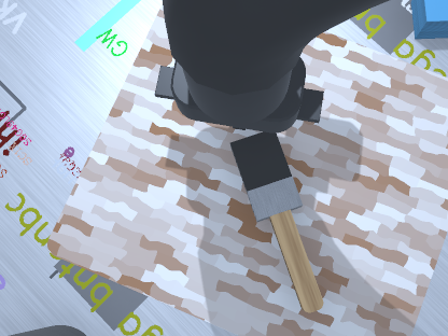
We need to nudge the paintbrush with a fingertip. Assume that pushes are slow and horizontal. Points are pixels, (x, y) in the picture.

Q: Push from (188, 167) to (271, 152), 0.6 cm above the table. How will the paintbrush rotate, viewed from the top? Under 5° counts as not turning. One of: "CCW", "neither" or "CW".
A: CW
